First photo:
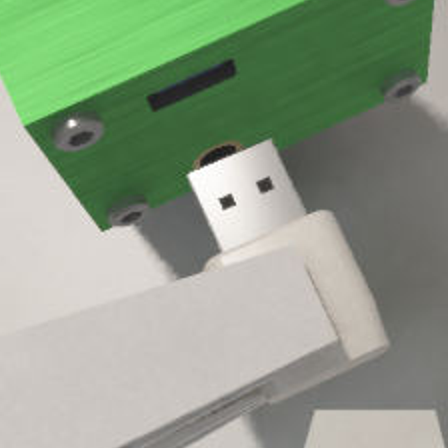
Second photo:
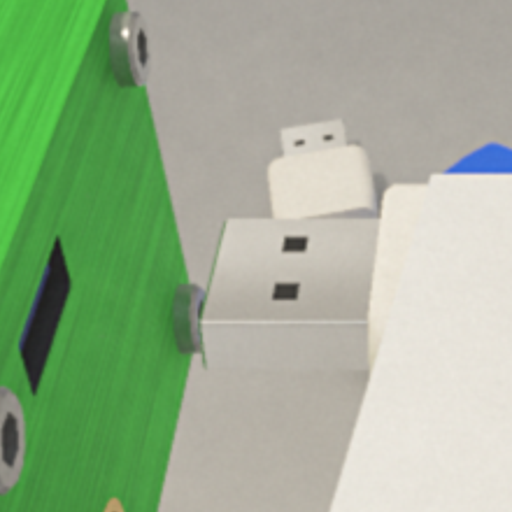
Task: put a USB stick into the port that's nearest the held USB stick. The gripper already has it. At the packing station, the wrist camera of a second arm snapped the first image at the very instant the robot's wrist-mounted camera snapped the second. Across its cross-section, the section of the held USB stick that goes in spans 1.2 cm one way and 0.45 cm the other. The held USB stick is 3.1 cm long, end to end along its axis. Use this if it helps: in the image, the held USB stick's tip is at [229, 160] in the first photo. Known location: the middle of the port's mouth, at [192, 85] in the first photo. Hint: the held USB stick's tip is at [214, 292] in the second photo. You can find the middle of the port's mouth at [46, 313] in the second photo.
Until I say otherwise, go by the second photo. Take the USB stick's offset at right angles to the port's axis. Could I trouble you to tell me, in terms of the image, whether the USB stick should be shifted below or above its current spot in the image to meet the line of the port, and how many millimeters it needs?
Below, 1 mm
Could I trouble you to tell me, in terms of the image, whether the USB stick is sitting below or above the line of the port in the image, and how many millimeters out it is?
Above, 1 mm
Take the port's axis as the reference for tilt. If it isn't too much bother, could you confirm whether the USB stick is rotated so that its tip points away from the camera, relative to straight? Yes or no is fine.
No
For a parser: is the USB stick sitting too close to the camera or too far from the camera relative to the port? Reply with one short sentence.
It is too close to the camera.
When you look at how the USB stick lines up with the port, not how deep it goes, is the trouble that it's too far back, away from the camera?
No
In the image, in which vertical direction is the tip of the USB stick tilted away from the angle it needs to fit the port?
Up
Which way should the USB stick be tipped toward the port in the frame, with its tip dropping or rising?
dropping
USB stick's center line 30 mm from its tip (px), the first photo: [325, 366]
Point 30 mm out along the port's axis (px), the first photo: [288, 276]
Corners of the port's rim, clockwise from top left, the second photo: [57, 231], [72, 284], [33, 400], [17, 344]
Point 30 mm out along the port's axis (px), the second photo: [455, 283]
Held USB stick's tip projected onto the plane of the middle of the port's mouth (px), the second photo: [43, 304]
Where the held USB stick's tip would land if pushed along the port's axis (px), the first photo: [191, 82]
